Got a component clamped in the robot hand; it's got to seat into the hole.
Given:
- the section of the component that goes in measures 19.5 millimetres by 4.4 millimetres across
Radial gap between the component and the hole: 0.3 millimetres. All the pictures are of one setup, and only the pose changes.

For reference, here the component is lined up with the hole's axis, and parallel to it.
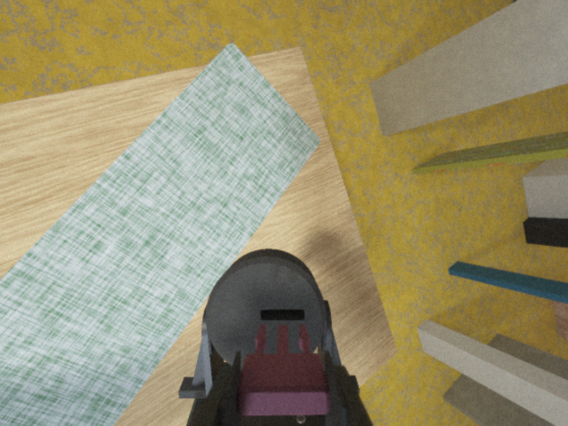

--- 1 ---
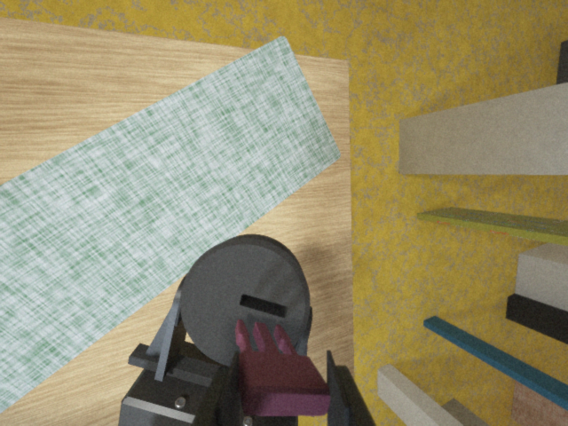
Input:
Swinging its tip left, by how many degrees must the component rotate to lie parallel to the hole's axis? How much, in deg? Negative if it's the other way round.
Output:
-17.5
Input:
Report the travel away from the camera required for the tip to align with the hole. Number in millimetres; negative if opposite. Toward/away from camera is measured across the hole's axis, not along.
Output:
-6
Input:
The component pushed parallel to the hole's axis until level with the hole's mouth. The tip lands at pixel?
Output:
(260, 319)
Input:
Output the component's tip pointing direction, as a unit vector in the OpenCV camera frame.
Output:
[-0.30, -0.07, 0.95]

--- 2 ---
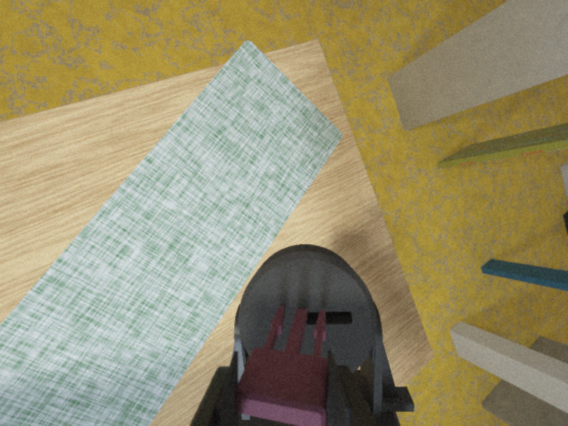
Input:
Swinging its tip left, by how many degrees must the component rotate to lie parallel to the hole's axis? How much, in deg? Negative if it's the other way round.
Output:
11.4
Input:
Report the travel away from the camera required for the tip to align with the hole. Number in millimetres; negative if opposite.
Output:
4
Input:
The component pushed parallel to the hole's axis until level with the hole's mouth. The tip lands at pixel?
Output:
(302, 310)
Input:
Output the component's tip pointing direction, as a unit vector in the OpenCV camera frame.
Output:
[0.22, -0.28, 0.93]

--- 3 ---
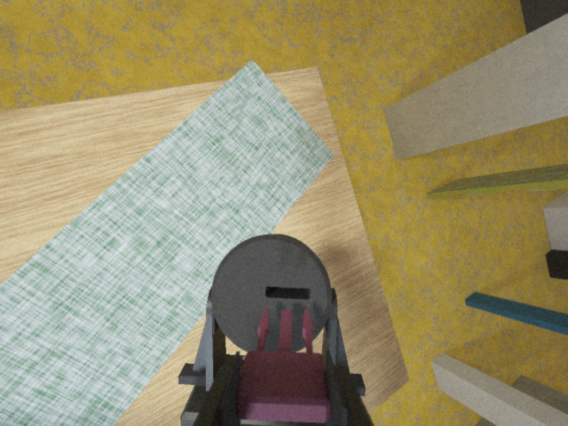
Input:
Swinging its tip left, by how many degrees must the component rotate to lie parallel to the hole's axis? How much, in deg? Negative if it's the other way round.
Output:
0.4
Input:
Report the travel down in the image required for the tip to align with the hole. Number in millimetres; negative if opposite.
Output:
-5
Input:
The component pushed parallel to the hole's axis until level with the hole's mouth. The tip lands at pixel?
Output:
(287, 303)
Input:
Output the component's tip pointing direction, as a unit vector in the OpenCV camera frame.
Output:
[0.04, -0.25, 0.97]

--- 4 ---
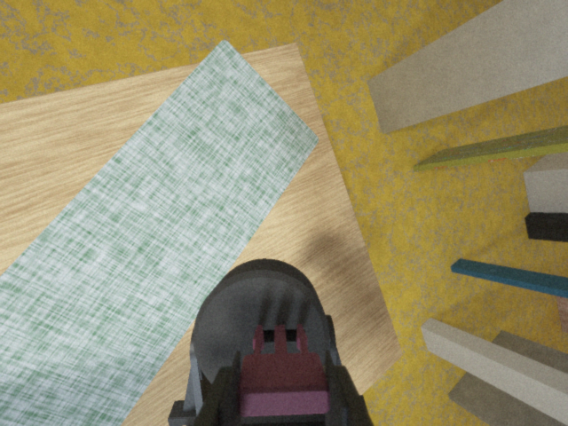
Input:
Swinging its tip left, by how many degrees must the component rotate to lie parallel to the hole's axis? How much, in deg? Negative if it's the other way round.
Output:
-2.2
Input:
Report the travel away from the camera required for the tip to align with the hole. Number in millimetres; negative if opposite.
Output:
3
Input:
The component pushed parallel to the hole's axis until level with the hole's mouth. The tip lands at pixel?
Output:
(279, 329)
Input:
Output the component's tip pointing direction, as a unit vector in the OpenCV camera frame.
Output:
[-0.04, -0.02, 1.00]

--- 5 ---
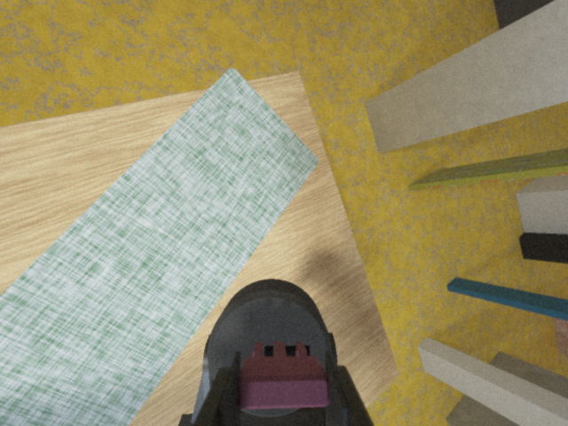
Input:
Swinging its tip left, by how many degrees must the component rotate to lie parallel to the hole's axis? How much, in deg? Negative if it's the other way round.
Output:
-2.4
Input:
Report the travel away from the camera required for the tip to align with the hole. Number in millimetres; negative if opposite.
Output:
7
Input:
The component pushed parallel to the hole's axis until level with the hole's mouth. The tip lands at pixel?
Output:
(278, 335)
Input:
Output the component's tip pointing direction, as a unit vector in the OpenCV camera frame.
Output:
[-0.05, 0.21, 0.98]
